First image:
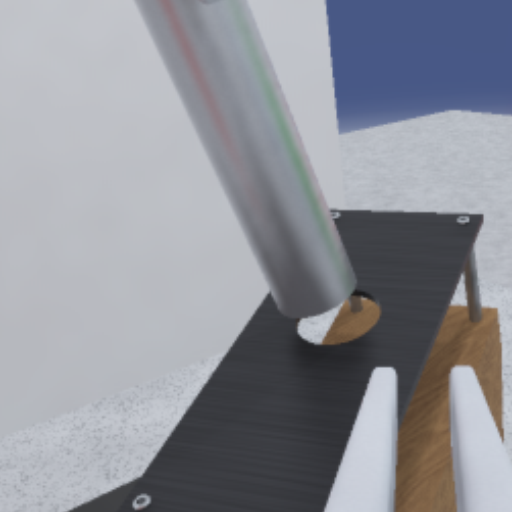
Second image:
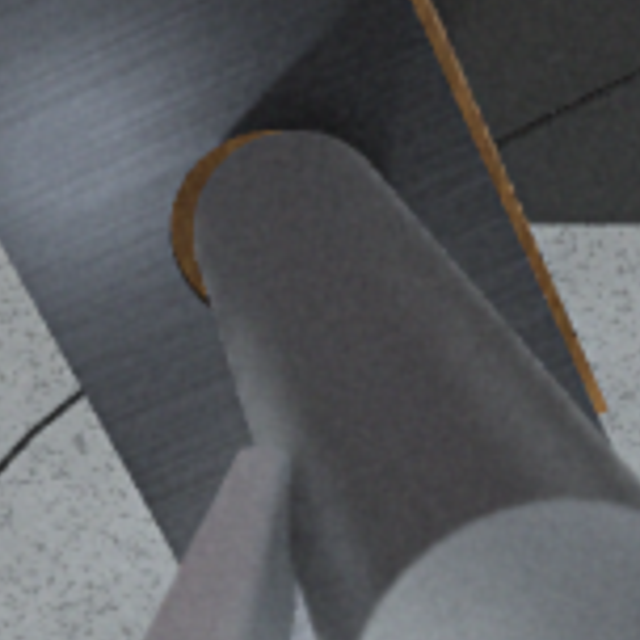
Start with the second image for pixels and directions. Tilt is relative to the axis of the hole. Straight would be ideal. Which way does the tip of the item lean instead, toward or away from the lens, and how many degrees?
Away from the lens, 3°
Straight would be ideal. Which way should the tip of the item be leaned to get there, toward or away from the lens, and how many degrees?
Toward the lens, 3°
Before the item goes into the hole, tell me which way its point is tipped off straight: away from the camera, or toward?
Away
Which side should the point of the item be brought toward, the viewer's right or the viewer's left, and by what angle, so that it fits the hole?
The viewer's right, 8°
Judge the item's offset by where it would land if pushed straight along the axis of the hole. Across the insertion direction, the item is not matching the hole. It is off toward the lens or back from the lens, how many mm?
Toward the lens, 3.3 mm.
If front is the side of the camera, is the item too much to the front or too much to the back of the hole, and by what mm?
Too much to the front, 3.3 mm.
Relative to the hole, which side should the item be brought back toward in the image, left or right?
Left
